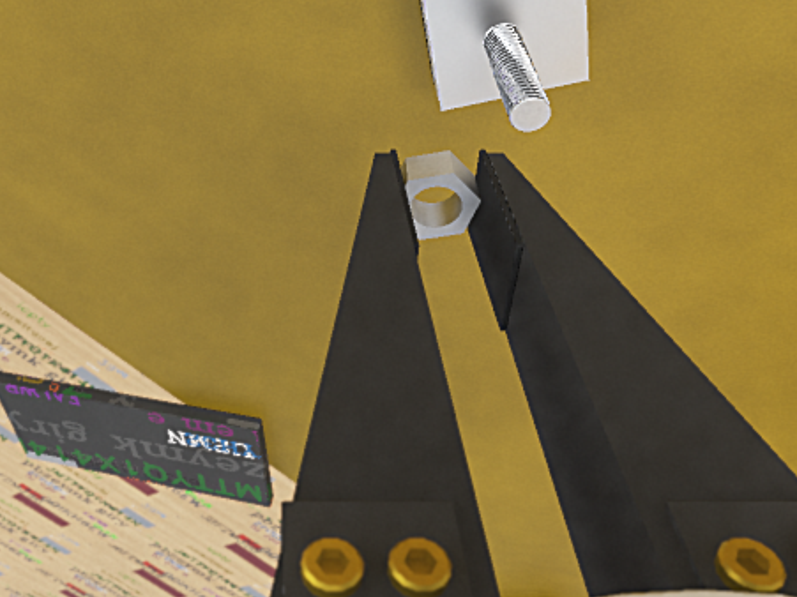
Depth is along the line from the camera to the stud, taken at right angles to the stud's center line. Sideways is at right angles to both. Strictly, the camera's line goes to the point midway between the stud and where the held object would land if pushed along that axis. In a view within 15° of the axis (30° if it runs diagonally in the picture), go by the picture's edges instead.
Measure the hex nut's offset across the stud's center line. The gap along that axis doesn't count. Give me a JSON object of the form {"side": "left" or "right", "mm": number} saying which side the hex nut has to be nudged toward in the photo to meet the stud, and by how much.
{"side": "right", "mm": 19.7}
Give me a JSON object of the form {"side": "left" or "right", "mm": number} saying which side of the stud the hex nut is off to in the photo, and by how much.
{"side": "left", "mm": 19.7}
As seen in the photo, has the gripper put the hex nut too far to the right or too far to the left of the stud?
It has put it too far to the left.
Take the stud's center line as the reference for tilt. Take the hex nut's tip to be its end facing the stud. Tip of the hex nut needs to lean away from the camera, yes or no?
No
